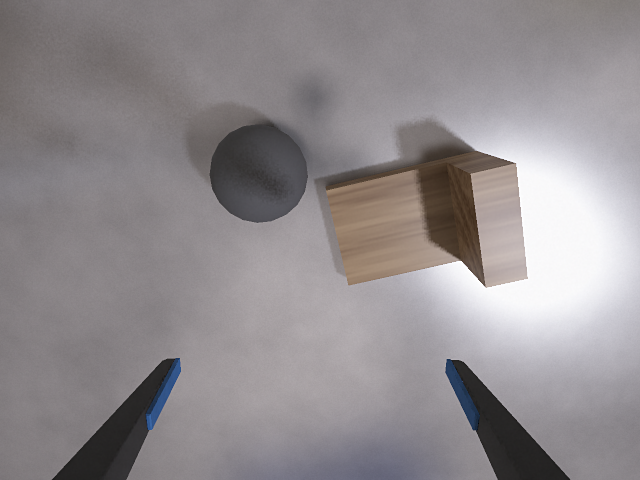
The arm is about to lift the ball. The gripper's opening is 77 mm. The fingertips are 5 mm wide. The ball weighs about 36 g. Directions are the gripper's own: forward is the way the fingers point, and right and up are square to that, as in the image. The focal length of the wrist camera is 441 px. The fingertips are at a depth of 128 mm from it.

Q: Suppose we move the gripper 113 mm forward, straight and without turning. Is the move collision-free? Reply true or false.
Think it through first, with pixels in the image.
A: Path of the gripper's tip: (313, 364) to (314, 243)
Height above the table: 136 mm to 23 mm
Nothing is in the way.
Answer: true
